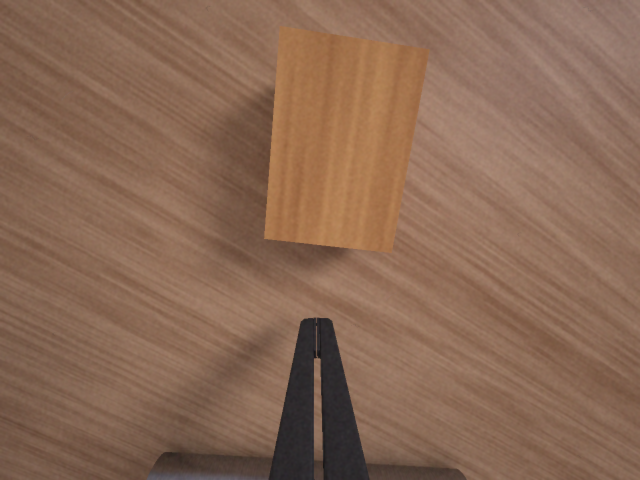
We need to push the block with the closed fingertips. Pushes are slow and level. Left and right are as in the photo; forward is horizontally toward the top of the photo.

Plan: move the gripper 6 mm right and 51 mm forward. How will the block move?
It slides along with almost no turn.

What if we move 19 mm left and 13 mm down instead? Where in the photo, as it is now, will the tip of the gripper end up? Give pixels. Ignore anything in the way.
(277, 307)

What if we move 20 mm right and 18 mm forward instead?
(364, 281)

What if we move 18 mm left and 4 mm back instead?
(275, 330)

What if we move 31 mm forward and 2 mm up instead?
(316, 252)
